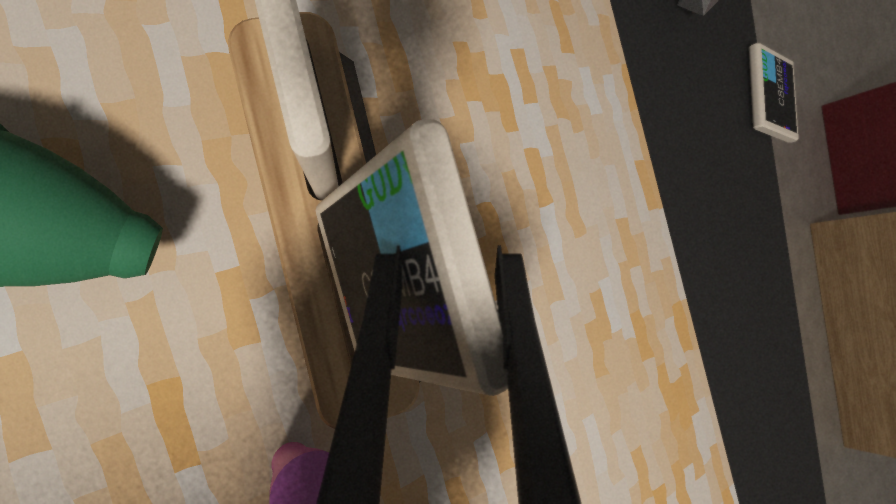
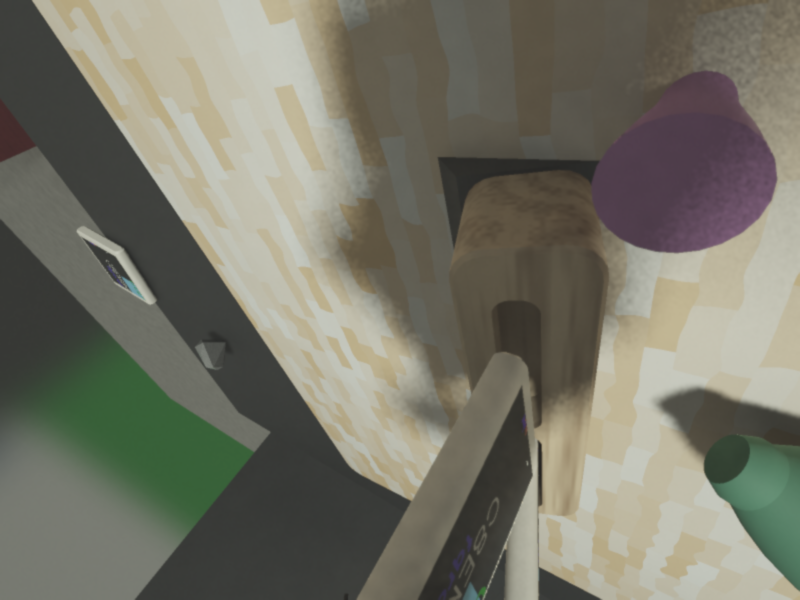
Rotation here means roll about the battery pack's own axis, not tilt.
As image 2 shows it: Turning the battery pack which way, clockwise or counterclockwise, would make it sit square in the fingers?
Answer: clockwise
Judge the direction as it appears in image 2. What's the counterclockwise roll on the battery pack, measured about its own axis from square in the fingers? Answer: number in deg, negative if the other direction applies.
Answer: 18
